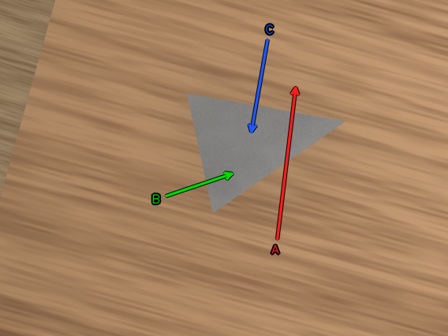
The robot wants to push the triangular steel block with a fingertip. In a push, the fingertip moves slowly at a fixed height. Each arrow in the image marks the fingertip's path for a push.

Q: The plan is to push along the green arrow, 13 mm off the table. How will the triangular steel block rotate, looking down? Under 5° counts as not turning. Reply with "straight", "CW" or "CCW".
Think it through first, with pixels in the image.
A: The push goes from (166, 195) to (231, 173).
In the image, it goes mostly right.
The center of mass is at (249, 142).
The push's line passes below the center of mass.
Pushing right, below the center of mass, turns it counterclockwise.
Answer: CCW
